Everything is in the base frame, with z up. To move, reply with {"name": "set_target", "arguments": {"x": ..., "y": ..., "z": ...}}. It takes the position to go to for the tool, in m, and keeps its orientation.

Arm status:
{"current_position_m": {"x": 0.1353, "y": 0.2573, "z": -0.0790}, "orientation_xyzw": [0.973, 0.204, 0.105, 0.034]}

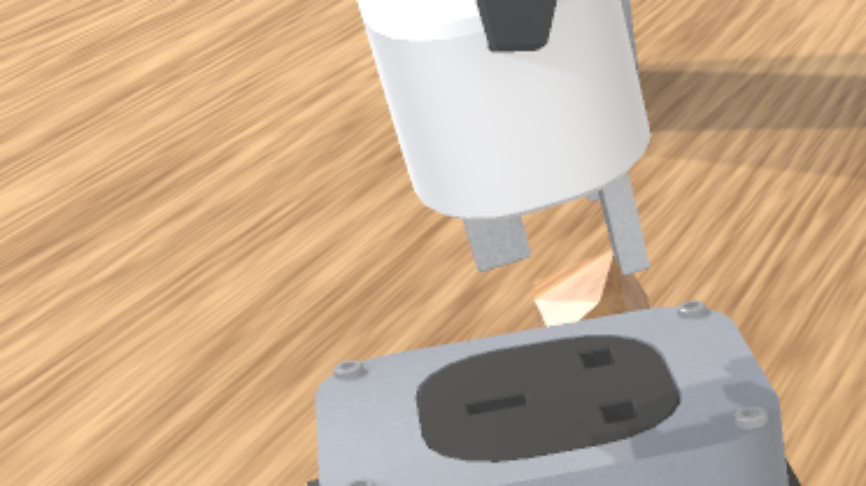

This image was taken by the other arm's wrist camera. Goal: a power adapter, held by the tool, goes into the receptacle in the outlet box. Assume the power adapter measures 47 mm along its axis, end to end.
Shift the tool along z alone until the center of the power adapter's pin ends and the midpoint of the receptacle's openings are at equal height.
{"name": "set_target", "arguments": {"x": 0.1353, "y": 0.2573, "z": -0.1031}}
